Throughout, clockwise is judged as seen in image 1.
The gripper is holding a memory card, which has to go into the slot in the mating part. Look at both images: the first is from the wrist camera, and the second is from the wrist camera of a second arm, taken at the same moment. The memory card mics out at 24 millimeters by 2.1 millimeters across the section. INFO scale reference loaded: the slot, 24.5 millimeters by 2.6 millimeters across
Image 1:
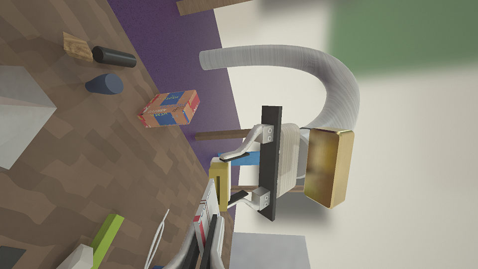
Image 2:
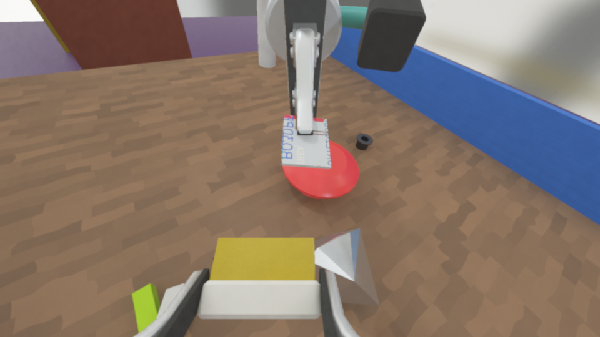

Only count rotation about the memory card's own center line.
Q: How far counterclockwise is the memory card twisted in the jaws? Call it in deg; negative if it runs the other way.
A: 9
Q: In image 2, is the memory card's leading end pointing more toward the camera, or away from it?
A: Toward
